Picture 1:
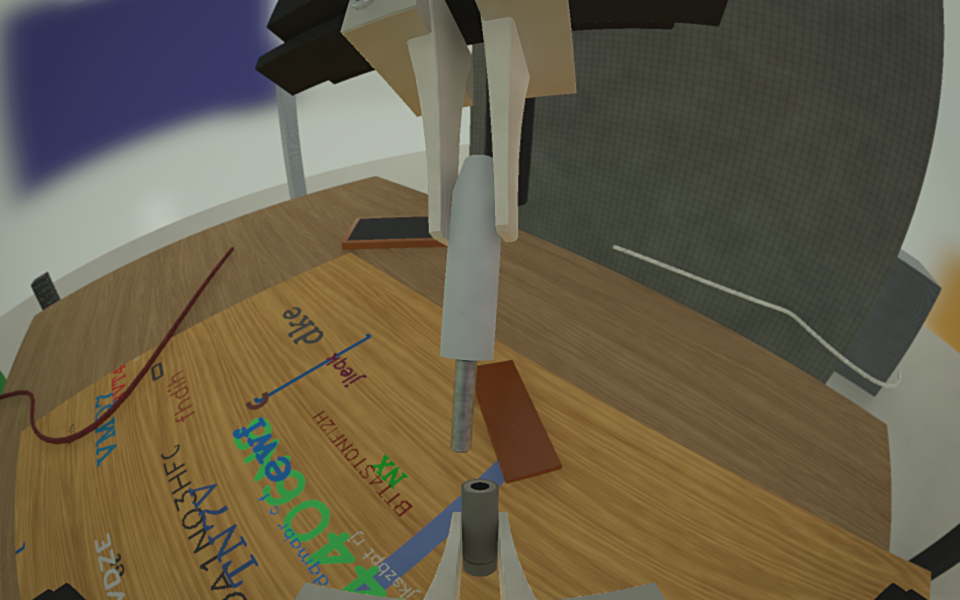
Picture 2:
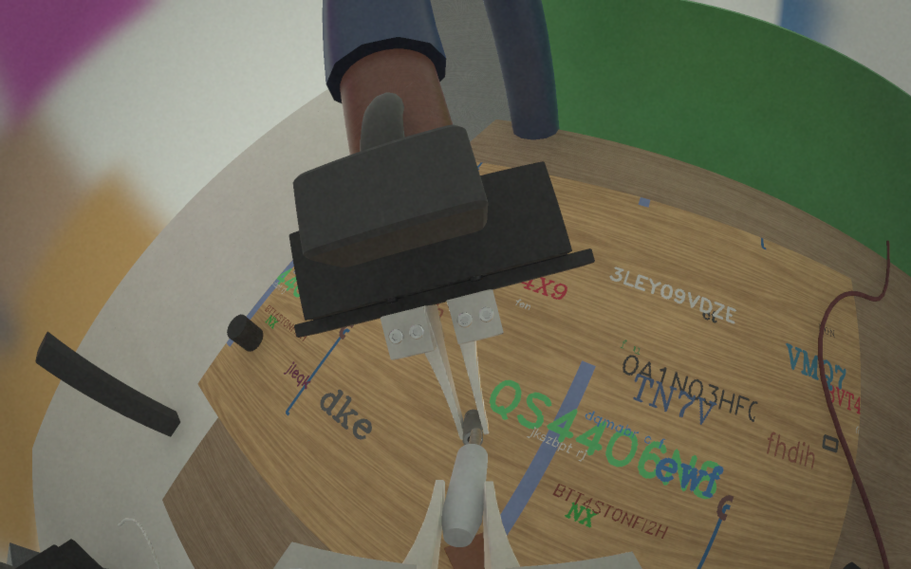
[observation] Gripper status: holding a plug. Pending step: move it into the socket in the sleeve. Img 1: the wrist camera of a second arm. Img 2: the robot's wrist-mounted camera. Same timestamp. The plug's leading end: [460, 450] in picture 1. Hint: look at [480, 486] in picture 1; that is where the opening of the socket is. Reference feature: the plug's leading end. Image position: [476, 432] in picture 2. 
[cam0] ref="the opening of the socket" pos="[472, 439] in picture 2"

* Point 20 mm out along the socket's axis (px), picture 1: [480, 400]
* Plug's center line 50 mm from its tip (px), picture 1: [478, 187]
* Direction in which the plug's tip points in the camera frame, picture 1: [-0.07, 1.00, -0.06]
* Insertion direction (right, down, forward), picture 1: [0.00, 1.00, -0.06]
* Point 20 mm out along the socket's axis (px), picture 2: [471, 464]
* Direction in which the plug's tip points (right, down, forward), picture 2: [0.13, -0.03, 0.99]
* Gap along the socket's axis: 11.9 mm
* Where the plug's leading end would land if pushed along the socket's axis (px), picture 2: [476, 419]
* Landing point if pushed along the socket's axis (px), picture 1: [461, 504]

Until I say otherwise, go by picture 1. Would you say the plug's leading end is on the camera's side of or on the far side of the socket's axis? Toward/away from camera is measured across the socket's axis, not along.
Camera's side

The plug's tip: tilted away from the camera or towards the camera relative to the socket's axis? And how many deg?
0°

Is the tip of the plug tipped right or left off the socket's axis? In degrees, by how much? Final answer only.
Left, 4°

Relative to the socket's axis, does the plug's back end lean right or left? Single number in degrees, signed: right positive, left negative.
4

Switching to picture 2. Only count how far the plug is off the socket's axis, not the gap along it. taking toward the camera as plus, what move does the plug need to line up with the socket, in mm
-9.3 mm

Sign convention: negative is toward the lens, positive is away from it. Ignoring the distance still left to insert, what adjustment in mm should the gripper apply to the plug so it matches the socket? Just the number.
9.3
